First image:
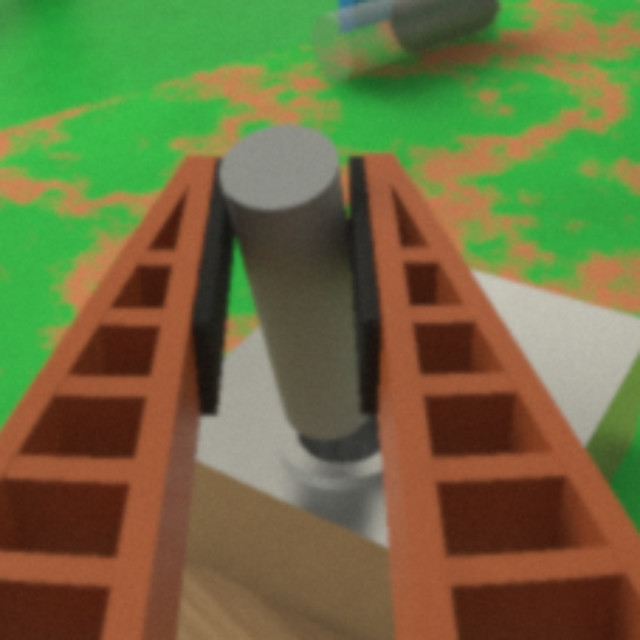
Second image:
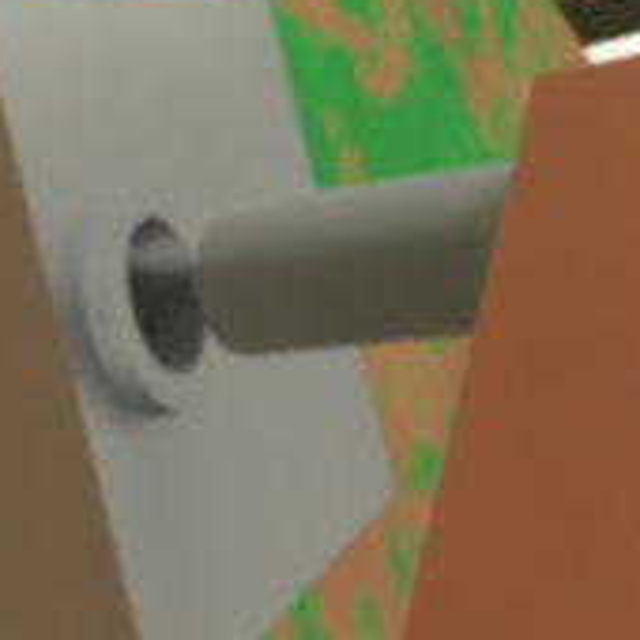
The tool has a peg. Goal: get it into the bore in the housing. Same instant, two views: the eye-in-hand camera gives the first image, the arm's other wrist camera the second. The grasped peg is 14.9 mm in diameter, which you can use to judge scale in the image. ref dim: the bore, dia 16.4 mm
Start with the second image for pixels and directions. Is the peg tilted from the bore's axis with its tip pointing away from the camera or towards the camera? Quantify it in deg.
15° away

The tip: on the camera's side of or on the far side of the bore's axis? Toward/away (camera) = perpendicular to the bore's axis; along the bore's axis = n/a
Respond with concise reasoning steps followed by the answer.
The second image: tip at (244, 278), bore at (167, 295)
The first image: tip at (327, 400), bore at (344, 430)
Let g be the gap along the axis, d the offset away from the second image's camera, and s the offset downward in the second image
s ≈ 0.3 mm
In the second image it looks 7.4 mm out along the axis: 0.9 g + 0.43 d = 7.4
In the first image it looks -2.4 mm across the axis (right is positive): 0.61 d + 0.79 s = -2.4
Solving: g = 10.3 mm, d = -4.3 mm
Final answer: Camera's side

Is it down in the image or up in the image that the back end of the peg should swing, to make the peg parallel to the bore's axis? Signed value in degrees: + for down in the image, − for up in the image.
-6
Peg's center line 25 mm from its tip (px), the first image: (308, 307)
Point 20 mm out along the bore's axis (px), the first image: (339, 339)
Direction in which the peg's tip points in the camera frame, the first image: [0.14, 0.73, 0.67]
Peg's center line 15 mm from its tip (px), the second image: (373, 262)
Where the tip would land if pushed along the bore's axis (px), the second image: (149, 303)
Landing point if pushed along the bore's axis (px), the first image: (330, 445)
